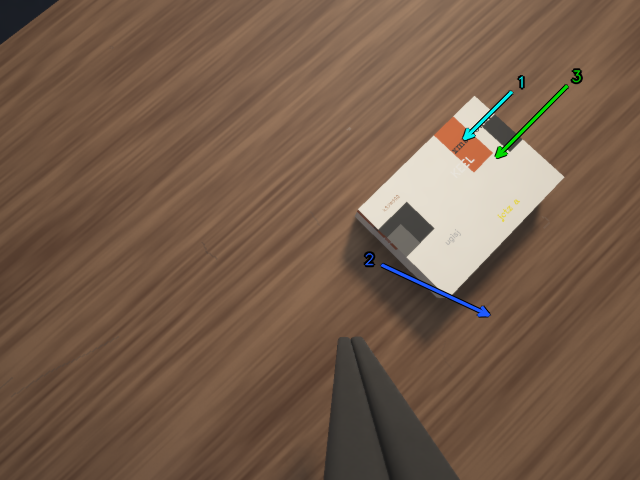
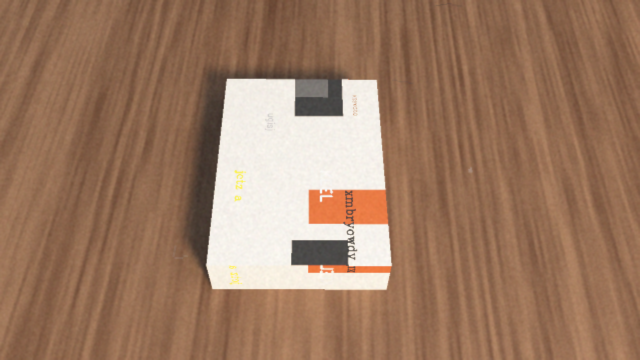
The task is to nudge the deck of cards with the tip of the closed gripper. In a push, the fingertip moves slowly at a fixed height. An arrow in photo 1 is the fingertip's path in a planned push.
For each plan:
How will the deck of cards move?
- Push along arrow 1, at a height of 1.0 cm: It slides, and turns counterclockwise by about 10° (seen from above).
